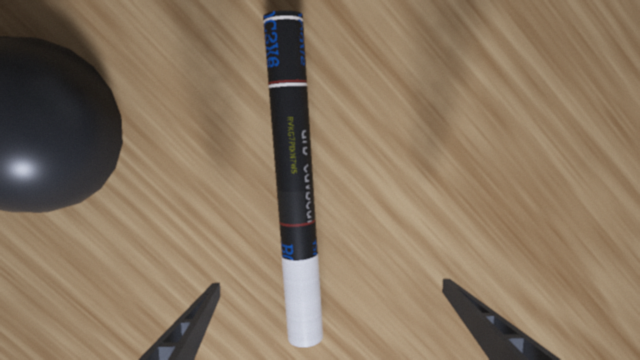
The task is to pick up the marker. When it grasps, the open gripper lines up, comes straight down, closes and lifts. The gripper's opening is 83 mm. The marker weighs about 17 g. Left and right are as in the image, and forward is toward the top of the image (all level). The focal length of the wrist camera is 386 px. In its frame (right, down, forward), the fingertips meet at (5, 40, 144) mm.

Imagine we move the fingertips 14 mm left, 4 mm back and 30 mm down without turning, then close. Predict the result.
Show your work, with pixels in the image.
Open fingertips: (204, 269) and (389, 266)
Their height above the table: 7 mm
Way in: clear.
The fingers overlap it by 9 mm from their tips.
Width at the pads: 15 mm
Once gripped, the pads press on it head-on.
Weight: about 17 g
Center of mass: (295, 188), 37 mm horizontally from the middle of where it's gripped
The pads can hold that.
Answer: It's held firmly, and lifts cleanly.

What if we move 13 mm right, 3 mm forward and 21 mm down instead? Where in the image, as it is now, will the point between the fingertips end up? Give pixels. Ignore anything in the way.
(359, 258)

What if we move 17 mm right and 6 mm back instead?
(378, 302)

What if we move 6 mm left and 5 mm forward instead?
(317, 275)
